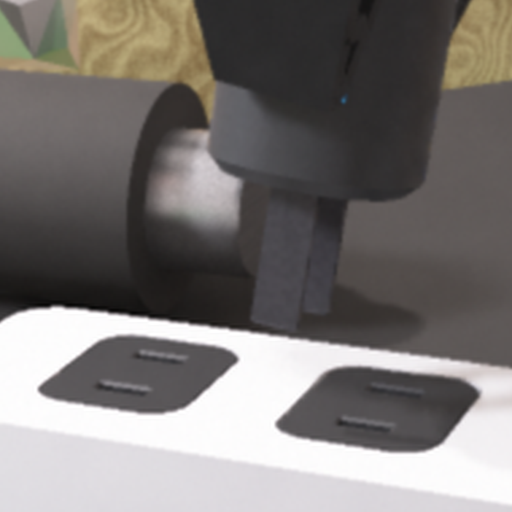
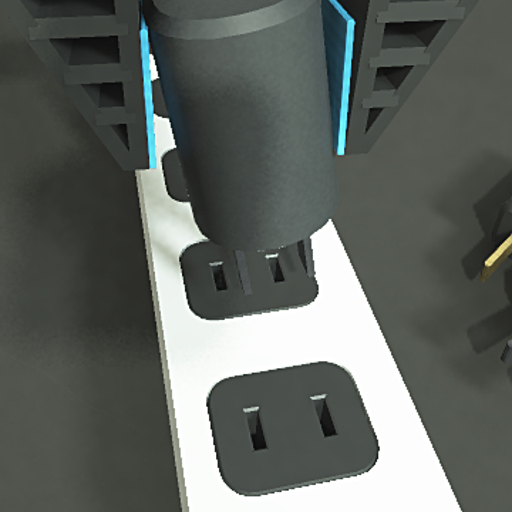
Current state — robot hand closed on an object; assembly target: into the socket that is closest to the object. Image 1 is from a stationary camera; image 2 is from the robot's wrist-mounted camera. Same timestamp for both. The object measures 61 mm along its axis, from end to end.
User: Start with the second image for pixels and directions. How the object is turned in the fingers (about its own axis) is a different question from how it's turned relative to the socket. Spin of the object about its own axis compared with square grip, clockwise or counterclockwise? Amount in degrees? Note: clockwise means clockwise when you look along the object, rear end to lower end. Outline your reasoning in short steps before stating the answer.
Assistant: Across its lower end, its midline runs from [241, 285] to [311, 265]
Square in the fingers, that would run from [240, 283] to [311, 267]
So it's rolled about 5° counterclockwise
=> Counterclockwise, 5°
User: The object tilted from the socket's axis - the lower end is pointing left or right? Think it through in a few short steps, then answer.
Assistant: Lower end at [276, 275]
50 mm back along its center line: [236, 47]
If it were straight, that would be at [297, 53]
The difference has a component of 61.4 px left
At about 6.54 px/mm, that's 61.4 / 6.54 = 9.4 mm
Its rear end leans asin(9.4 / 50) = 11° that way, so its lower end points right
=> Right
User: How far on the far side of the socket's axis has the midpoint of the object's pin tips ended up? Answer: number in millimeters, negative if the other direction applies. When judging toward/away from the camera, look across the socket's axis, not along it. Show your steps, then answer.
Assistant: The second image: lower end at [276, 275], socket at [247, 272]
The first image: lower end at [290, 318], socket at [379, 407]
Let g be the gap along the axis, d the offset away from the second image's camera, and s the offset to the right in the second image
s ≈ 5.9 mm
In the second image it looks -0.3 mm out along the axis: 0.66 g + 0.75 d - 0.02 s = -0.3
In the first image it looks 11.5 mm out along the axis: 0.92 g - 0.22 d - 0.31 s = 11.5
Solving: g = 11.9 mm, d = -10.7 mm
=> -10.7
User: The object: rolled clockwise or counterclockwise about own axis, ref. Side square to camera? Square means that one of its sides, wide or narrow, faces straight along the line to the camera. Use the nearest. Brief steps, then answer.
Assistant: Across its lower end, its midline runs from [241, 285] to [311, 265]
Square to the camera, that would run from [240, 281] to [312, 269]
So it's rolled about 8° counterclockwise
=> Counterclockwise
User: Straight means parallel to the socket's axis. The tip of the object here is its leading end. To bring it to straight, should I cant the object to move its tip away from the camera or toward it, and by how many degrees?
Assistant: Tip away from the camera, 3°
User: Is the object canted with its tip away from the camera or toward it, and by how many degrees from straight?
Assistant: Tip toward the camera, 3°
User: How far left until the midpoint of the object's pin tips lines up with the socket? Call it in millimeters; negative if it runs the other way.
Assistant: 5.9
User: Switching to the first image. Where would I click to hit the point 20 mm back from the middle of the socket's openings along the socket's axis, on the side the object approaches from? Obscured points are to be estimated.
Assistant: [384, 264]
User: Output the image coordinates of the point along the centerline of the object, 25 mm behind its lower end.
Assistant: [321, 130]
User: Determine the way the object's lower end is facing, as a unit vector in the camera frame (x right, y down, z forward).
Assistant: [-0.13, 0.94, 0.33]
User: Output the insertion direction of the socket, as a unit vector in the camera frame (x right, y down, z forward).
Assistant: [0.03, 0.90, 0.43]
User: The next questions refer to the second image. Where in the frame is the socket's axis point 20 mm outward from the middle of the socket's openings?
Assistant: [251, 205]
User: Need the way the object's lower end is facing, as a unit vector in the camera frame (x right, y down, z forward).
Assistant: [0.15, 0.82, 0.55]
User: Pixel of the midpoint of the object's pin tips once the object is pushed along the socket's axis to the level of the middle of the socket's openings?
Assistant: [272, 314]
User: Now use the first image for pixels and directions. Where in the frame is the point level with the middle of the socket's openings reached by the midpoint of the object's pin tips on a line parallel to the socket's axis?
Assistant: [289, 401]
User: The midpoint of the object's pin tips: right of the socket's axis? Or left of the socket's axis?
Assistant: Left
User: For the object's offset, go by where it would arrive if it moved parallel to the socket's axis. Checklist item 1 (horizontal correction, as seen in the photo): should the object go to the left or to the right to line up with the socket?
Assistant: Right
